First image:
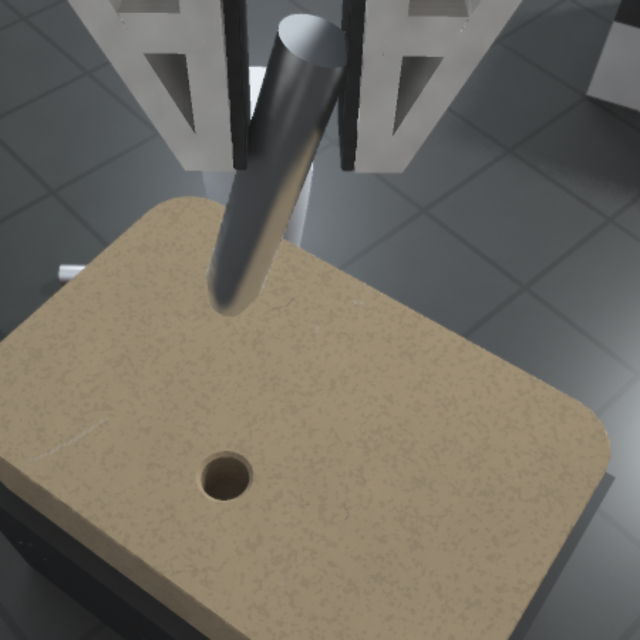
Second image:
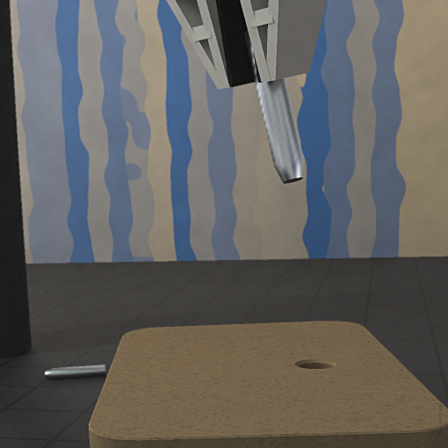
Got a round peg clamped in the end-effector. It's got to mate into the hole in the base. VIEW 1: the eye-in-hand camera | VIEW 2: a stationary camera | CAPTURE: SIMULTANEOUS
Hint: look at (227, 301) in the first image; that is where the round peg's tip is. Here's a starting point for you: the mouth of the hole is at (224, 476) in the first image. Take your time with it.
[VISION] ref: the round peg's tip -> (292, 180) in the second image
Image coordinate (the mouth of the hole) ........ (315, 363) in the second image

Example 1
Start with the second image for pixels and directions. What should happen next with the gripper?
Swing the round peg's upper end 11 degrees to the right and 12 degrees nearer to the camera, pivoting on its bottom. Move the round peg 4 mm to the right and 1 mm nearer to the camera. Then push it straight in.
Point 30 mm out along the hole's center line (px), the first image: (207, 374)
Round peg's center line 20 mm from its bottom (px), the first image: (270, 176)
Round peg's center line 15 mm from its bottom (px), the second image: (278, 116)
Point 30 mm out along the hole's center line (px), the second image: (313, 233)
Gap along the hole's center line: 42 mm
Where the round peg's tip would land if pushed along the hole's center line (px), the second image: (297, 363)
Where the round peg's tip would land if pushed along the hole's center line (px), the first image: (246, 461)

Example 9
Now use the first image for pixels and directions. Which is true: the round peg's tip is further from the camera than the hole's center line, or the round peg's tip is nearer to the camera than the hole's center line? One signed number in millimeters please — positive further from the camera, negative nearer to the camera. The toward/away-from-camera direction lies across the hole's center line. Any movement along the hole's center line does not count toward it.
2

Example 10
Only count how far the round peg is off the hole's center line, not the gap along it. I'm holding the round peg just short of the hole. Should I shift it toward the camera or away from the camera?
I should shift it toward the camera.
